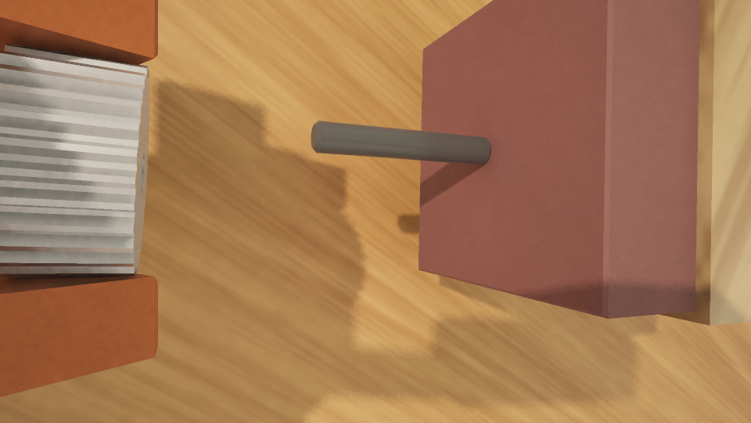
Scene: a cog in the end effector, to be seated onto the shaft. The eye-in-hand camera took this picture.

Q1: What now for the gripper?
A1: Swing the cog's back end 2.1° toward the bottom of the picture and 2.2° away from the viewer, pivoting on its leading end. Move the cog 9 mm toward the top of the picture and 6 mm away from the viewer. Then push it straight on.
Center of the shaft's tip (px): [313, 136]
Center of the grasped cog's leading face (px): [142, 173]
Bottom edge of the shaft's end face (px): [313, 148]
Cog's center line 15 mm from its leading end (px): [33, 164]
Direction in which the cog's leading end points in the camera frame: [0.91, 0.05, 0.41]
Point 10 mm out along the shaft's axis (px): [263, 132]
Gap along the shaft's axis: 30 mm
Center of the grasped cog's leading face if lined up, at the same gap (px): [146, 122]
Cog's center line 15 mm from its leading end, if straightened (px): [34, 168]
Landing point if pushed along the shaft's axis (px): [319, 181]
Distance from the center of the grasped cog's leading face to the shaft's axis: 11 mm
